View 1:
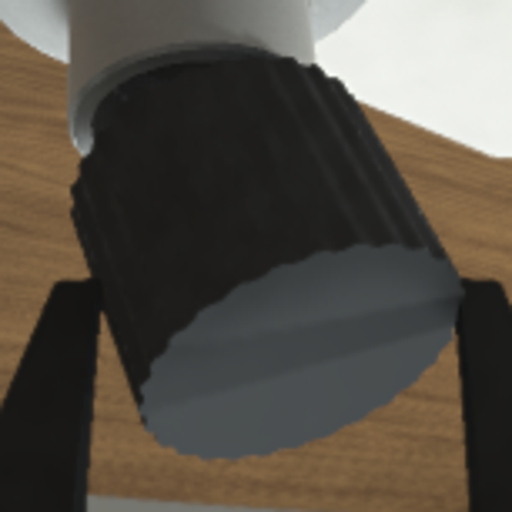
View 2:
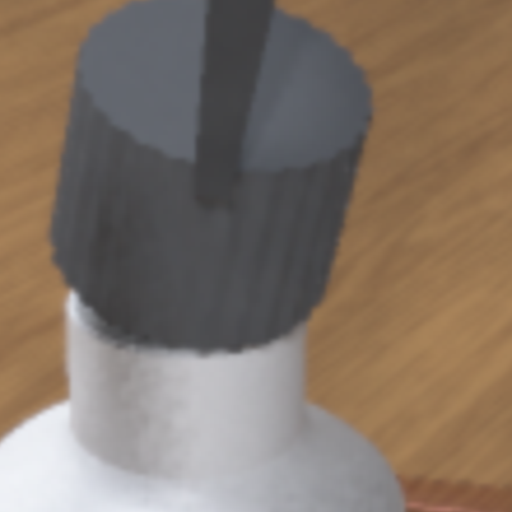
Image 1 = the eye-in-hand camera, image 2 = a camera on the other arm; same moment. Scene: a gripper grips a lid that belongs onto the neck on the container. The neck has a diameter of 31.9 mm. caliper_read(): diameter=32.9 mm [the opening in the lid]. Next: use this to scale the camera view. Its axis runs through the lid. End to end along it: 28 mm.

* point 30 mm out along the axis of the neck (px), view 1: [213, 346]
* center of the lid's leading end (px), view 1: [220, 175]
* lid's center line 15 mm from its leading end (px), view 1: [263, 268]
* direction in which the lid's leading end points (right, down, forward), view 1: [-0.35, -0.78, 0.52]
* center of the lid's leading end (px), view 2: [189, 251]
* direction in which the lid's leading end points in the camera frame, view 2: [-0.17, 0.83, 0.53]
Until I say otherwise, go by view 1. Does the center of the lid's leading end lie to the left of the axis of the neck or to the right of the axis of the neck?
right
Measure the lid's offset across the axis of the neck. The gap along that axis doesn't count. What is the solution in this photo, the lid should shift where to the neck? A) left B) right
A
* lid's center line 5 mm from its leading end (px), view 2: [196, 222]
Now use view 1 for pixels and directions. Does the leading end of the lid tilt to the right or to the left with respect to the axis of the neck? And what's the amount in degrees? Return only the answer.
15° left
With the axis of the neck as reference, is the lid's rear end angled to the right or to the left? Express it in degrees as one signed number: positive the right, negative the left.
15
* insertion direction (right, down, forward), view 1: [-0.10, -0.91, 0.40]
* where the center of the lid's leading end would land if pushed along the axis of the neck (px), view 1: [215, 121]
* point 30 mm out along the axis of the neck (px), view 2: [188, 86]
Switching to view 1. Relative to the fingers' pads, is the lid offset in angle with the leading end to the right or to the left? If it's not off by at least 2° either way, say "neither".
left
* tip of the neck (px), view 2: [187, 297]
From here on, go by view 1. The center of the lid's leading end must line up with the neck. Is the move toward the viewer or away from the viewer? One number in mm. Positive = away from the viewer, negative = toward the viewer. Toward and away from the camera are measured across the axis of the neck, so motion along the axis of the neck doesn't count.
0.4
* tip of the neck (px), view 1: [196, 125]
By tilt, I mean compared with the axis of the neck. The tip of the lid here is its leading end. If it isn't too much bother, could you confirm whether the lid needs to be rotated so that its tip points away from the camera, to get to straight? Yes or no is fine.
No
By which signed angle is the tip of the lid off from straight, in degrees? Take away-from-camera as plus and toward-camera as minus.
+10°
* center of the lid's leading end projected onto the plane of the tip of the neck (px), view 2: [189, 305]
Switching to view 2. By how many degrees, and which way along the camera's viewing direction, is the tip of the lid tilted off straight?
16° away from the camera
